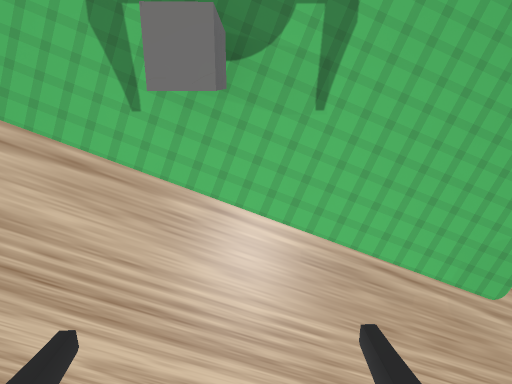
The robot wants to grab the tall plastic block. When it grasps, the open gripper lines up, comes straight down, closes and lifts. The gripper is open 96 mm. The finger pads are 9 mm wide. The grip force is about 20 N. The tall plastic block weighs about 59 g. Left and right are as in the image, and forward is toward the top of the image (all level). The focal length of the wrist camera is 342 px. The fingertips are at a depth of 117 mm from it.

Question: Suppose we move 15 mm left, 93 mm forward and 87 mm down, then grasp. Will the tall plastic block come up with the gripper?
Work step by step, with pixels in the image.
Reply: Open fingertips: (101, 61) and (293, 61)
Their height above the table: 34 mm
Way in: clear.
The fingers overlap it by 42 mm from their tips.
Width at the pads: 26 mm
Once gripped, the pads press on it head-on.
Weight: about 59 g
Center of mass: (193, 55), 3 mm horizontally from the middle of where it's gripped
The pads can hold that.
Answer: Yes.
